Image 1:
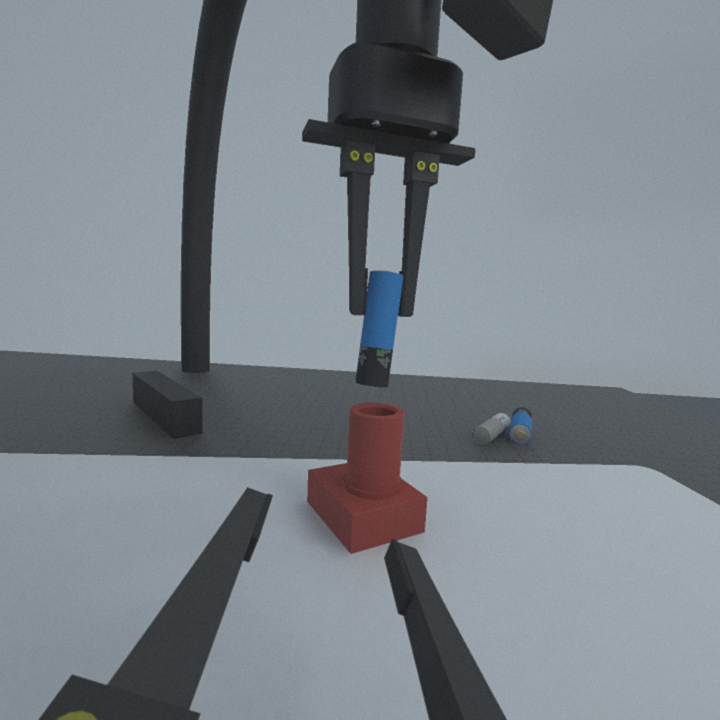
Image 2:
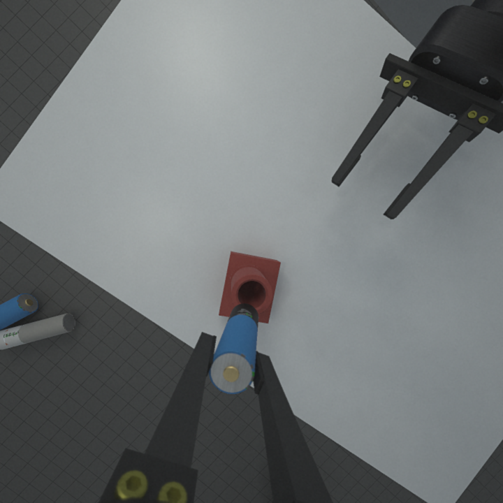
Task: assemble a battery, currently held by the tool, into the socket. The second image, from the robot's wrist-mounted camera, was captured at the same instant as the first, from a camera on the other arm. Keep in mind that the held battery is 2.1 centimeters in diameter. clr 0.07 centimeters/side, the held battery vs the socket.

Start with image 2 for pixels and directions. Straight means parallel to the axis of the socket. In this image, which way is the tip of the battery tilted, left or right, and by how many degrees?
Right, 8 degrees
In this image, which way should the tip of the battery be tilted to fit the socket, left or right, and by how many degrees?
Left, 8 degrees
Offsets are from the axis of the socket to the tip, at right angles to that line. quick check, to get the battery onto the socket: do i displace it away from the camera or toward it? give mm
toward the camera, 11 mm
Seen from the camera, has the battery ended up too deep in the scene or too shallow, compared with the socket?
Too deep
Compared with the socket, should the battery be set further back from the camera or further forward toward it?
Further forward
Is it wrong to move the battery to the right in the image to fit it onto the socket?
No
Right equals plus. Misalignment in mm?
-9 mm
